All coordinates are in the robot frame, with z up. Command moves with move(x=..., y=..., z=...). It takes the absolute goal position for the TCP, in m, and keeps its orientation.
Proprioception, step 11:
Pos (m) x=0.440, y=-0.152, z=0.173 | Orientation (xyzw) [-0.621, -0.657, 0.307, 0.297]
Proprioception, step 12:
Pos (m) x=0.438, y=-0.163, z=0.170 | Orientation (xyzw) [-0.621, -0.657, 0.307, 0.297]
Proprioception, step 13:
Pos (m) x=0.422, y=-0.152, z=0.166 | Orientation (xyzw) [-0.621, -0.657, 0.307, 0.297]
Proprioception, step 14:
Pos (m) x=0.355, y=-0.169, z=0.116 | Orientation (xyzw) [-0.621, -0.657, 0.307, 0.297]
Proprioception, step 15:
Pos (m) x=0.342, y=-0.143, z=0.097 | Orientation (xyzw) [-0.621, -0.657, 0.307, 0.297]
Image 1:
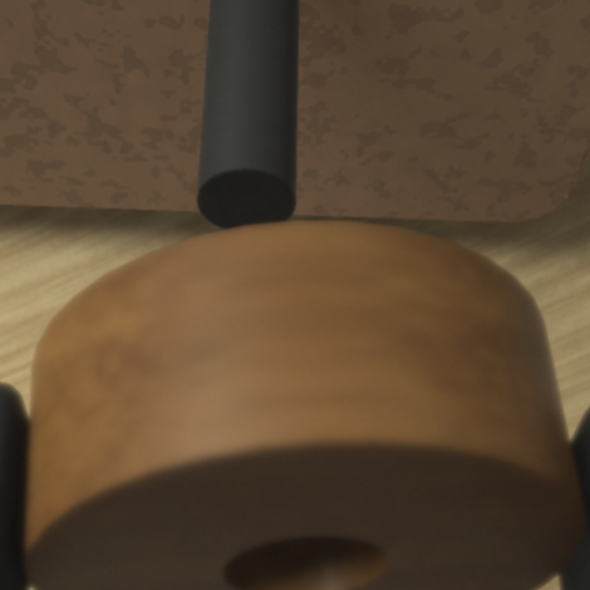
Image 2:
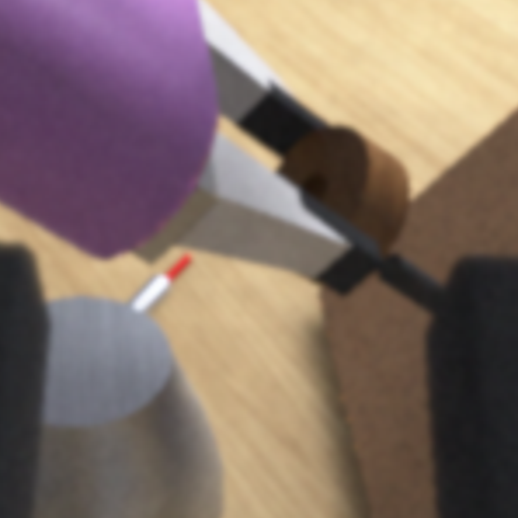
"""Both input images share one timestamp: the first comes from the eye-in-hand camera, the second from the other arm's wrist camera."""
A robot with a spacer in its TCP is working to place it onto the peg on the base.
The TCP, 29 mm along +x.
move(x=0.371, y=-0.143, z=0.097)
